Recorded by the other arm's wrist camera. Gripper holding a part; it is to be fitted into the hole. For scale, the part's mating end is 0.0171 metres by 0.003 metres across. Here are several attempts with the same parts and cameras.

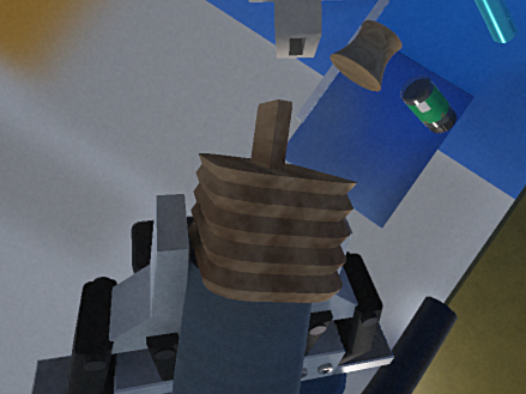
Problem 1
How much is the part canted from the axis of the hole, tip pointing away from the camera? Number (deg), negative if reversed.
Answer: 1

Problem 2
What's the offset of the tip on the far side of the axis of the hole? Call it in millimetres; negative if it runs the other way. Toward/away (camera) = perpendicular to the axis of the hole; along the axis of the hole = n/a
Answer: -7.6

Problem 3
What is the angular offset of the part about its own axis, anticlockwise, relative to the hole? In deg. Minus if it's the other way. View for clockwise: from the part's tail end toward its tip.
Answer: -17

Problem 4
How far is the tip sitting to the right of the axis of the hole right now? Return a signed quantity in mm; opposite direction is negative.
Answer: -5.3

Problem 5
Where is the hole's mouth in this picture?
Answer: (296, 47)

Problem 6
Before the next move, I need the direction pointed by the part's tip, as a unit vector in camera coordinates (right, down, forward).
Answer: [0.14, -0.99, -0.02]

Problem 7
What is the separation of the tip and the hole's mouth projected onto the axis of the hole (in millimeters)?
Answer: 13.3 mm

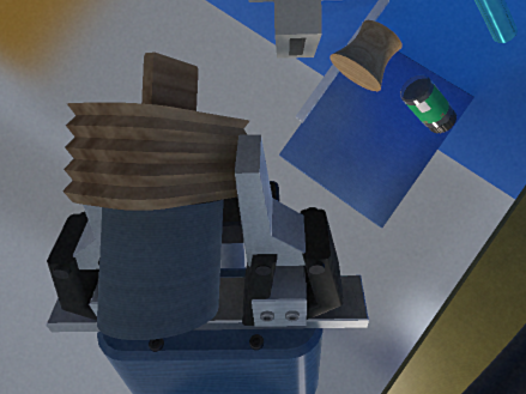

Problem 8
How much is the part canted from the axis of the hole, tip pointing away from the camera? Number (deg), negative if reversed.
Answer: 1

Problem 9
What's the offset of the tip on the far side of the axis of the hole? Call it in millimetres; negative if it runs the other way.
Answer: 10.9

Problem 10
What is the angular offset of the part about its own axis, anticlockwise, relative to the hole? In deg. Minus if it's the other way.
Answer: 24

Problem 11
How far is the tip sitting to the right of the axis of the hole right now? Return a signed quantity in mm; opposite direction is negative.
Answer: -29.5

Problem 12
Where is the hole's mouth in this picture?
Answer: (296, 47)

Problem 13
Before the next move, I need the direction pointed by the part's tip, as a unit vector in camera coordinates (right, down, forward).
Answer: [0.05, -1.00, 0.00]

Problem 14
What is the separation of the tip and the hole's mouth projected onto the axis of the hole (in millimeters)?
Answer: 0.6 mm

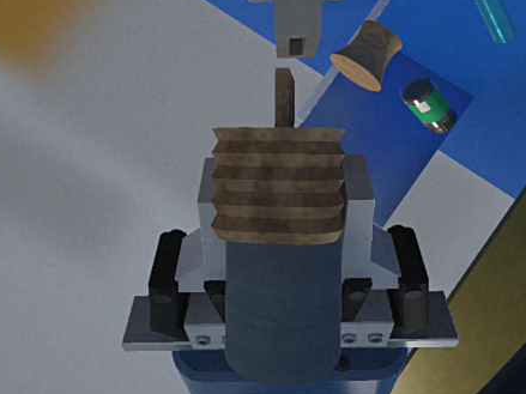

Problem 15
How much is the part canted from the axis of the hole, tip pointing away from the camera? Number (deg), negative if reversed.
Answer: 1

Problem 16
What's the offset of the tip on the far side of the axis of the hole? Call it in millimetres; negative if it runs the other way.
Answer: 0.1

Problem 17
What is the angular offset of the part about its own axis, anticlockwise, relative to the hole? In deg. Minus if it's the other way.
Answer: 5

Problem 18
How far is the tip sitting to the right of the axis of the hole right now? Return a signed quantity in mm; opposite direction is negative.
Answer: -2.6

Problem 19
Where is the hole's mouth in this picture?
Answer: (296, 47)

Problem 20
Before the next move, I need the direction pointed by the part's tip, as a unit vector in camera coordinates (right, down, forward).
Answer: [0.01, -1.00, 0.00]

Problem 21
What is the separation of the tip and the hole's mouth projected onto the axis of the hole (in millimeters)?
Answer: 6.1 mm

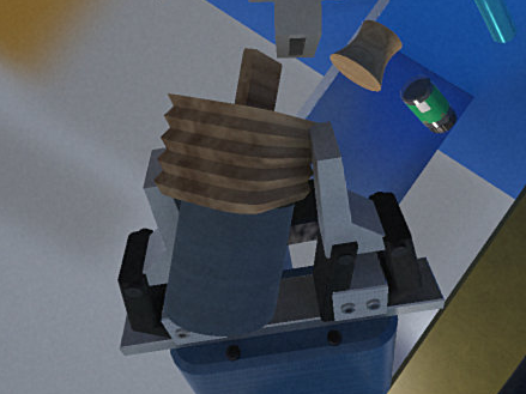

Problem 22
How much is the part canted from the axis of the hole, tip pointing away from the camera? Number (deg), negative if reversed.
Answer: -2

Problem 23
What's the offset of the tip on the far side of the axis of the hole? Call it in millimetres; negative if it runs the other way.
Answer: 5.4

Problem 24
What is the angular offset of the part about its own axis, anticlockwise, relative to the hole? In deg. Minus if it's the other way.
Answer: 20

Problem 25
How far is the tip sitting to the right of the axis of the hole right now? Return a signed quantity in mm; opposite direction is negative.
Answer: -7.6

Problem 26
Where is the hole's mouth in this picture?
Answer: (296, 47)

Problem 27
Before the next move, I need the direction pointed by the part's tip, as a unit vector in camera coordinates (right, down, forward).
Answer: [0.17, -0.98, -0.06]

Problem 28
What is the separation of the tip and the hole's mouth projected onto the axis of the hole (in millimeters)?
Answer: 0.8 mm

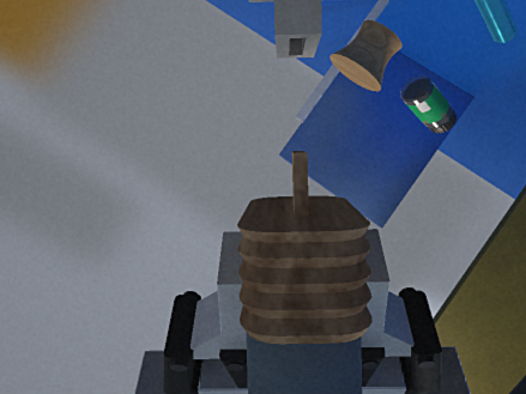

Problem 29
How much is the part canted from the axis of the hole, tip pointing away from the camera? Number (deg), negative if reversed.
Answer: 0

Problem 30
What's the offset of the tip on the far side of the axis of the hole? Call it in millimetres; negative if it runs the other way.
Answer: 0.0

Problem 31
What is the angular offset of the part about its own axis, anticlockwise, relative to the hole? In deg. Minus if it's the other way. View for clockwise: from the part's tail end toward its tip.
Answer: 0

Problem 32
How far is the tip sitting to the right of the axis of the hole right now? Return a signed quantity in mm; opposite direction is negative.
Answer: 0.0

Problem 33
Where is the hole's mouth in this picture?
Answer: (296, 47)

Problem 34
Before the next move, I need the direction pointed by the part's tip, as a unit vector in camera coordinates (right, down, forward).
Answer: [-0.02, -1.00, -0.02]

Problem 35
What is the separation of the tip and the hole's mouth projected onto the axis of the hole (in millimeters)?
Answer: 24.1 mm

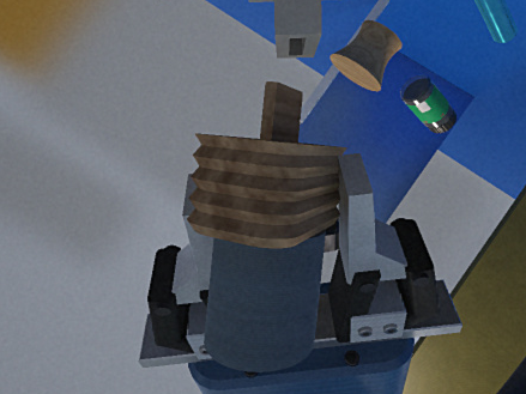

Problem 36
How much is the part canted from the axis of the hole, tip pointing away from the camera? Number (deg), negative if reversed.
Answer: 0

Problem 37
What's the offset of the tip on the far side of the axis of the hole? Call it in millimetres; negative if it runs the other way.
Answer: 6.4

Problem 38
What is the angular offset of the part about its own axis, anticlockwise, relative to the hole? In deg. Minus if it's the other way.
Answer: 23

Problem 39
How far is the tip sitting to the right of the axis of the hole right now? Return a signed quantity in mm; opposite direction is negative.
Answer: -2.8

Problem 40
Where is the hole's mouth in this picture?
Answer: (296, 47)

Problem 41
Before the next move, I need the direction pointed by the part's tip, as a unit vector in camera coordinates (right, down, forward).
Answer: [0.10, -0.99, -0.03]

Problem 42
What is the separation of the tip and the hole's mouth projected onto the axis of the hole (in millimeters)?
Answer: 8.2 mm

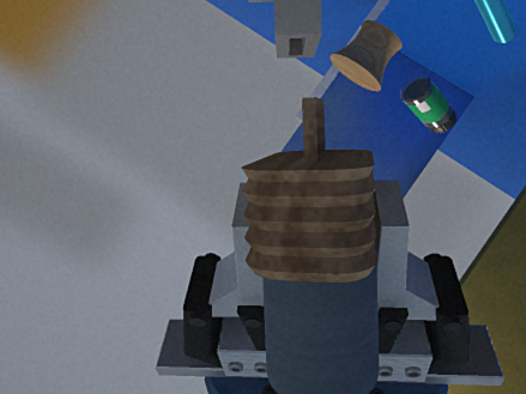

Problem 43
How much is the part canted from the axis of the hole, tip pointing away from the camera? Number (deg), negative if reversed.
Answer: -3

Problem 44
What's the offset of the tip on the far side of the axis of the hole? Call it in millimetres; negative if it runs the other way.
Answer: -0.6

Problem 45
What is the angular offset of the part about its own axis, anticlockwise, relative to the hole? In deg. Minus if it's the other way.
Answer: 11

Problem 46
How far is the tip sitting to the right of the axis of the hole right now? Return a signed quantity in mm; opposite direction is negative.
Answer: 3.7

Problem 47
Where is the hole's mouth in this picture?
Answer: (296, 47)

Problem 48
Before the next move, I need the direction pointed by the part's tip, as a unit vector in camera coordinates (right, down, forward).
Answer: [-0.04, -1.00, -0.07]

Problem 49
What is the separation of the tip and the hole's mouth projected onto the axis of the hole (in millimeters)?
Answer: 12.1 mm

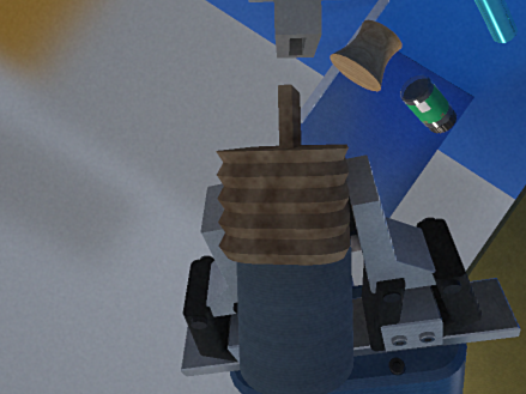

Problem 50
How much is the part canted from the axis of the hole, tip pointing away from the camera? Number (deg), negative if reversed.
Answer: 0

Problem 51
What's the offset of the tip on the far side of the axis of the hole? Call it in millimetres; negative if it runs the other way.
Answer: 0.0

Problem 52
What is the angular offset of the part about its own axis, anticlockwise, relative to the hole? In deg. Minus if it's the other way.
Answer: 8

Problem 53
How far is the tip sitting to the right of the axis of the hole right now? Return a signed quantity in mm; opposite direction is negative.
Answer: -1.8

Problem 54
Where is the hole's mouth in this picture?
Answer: (296, 47)

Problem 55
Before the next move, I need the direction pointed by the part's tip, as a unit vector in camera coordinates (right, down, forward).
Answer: [-0.03, -1.00, -0.03]

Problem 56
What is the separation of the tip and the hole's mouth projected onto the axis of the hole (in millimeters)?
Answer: 9.5 mm
